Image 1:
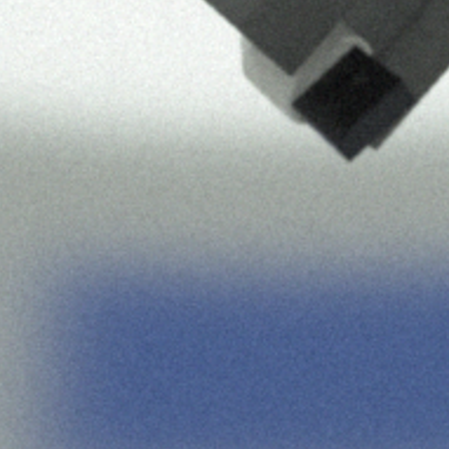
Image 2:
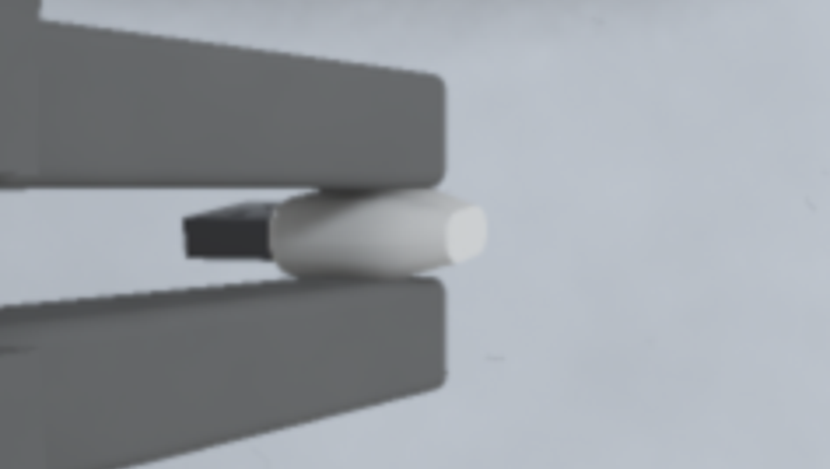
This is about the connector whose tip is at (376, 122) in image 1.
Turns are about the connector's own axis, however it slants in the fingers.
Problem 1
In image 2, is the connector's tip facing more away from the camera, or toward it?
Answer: away

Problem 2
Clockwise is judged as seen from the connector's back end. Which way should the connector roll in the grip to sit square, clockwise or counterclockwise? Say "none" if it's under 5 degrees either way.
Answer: clockwise

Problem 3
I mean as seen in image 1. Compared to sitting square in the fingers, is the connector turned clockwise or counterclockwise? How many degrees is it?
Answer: 8 degrees clockwise
